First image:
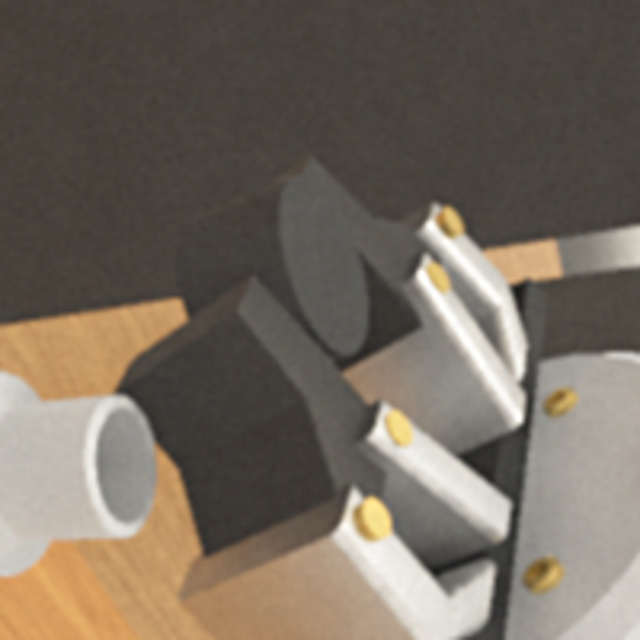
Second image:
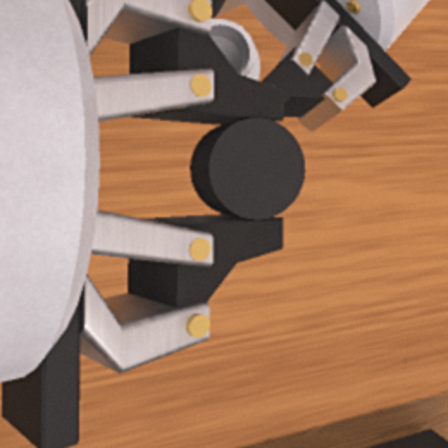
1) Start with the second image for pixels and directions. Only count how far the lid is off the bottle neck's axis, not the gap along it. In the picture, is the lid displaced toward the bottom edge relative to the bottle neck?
Yes

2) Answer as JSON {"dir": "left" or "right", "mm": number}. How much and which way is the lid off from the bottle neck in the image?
{"dir": "right", "mm": 2.7}

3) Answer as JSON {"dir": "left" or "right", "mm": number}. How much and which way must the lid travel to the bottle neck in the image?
{"dir": "left", "mm": 2.7}

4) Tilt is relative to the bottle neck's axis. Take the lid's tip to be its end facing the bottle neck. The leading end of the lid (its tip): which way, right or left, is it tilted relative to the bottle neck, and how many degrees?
Left, 11°

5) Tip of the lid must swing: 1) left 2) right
2
